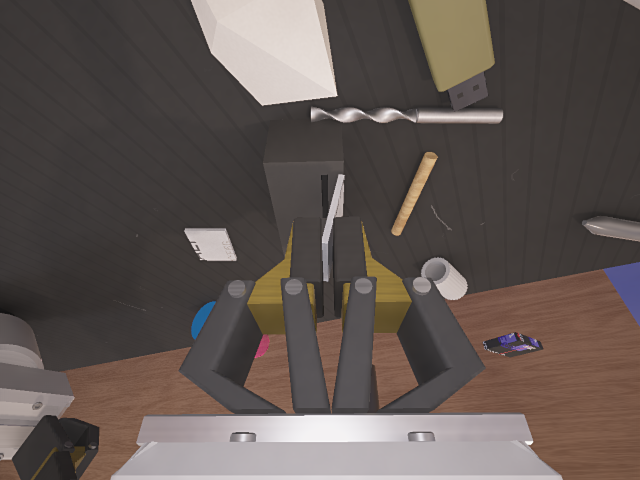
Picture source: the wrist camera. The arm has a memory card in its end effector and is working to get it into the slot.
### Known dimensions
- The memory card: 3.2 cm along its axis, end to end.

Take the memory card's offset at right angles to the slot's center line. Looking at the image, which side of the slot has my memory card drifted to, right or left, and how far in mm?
Right, 6.4 mm
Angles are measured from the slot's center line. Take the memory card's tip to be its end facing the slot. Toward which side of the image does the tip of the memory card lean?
Right
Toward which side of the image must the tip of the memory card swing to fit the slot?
Left
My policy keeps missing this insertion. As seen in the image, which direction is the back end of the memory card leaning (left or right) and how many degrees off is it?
Left, 12 degrees
